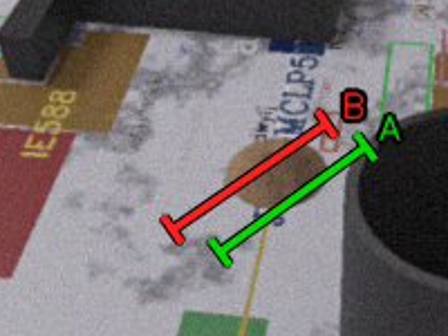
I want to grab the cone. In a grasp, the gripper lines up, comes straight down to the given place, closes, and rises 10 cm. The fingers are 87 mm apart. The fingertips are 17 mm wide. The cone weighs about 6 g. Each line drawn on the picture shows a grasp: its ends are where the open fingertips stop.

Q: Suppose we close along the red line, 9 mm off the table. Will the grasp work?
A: No.
